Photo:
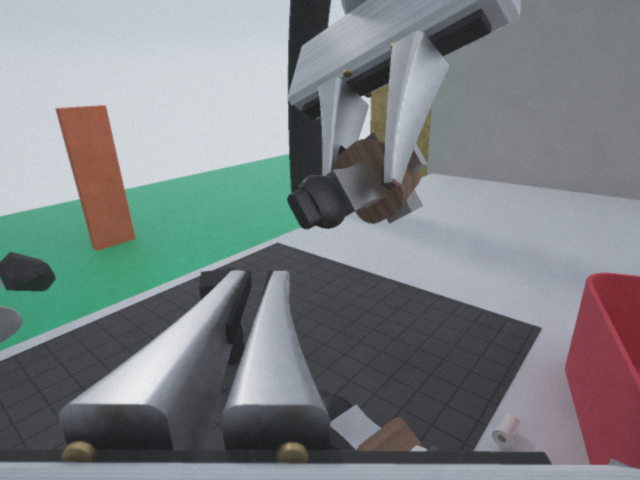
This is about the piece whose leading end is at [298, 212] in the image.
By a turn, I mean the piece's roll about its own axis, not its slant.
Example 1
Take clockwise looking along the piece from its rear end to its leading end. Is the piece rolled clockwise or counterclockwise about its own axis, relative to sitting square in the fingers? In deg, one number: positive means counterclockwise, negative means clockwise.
-14
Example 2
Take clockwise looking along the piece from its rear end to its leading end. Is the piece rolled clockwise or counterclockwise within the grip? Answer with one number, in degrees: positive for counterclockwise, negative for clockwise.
-14
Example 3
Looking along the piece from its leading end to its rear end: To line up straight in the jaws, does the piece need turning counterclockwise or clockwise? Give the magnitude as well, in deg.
14° clockwise
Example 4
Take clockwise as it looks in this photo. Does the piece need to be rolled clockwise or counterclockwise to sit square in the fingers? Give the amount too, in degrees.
14° clockwise
